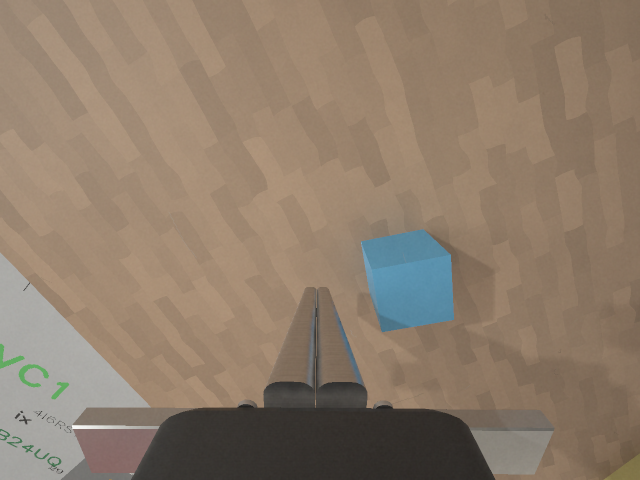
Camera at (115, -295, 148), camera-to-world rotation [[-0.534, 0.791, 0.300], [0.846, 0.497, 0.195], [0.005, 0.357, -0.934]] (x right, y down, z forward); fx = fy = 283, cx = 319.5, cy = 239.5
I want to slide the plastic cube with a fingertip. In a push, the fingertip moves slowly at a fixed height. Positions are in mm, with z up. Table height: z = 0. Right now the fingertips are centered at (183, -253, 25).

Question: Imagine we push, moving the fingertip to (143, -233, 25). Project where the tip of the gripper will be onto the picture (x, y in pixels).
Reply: (396, 259)

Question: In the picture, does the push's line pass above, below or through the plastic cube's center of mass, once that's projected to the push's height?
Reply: Above it

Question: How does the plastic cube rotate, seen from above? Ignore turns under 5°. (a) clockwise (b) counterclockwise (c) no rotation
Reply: a

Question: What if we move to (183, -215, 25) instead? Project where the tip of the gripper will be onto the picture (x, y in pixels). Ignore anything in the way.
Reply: (377, 332)

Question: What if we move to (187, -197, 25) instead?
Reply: (398, 351)
